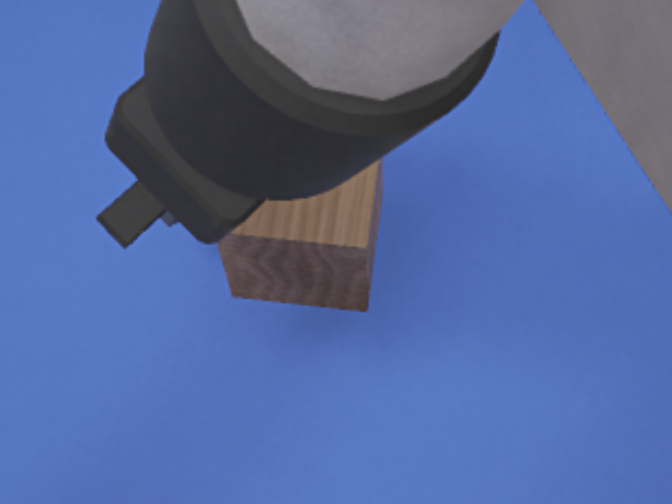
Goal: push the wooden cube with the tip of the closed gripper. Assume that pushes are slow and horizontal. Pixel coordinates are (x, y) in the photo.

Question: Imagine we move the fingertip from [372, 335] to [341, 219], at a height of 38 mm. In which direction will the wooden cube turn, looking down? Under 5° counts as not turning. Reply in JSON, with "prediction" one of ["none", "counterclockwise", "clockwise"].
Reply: {"prediction": "counterclockwise"}
